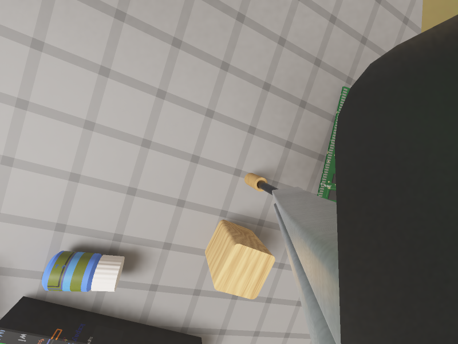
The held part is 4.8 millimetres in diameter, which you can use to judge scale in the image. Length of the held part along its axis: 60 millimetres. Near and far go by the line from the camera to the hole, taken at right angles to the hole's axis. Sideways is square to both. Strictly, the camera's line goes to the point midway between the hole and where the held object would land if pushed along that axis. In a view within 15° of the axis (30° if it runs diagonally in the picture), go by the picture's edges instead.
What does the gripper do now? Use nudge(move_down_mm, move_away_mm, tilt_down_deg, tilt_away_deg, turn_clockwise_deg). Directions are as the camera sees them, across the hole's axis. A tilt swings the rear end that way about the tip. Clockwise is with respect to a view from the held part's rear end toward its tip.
nudge(0.0, 0.0, 0, 0, 0)

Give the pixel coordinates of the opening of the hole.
(261, 184)

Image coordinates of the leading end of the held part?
(261, 184)

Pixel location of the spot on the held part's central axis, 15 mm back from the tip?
(272, 190)

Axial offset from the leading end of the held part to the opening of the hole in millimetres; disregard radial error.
0 mm

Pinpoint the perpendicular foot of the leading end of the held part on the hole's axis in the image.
(261, 184)

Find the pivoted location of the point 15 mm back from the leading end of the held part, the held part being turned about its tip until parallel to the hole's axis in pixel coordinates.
(272, 190)
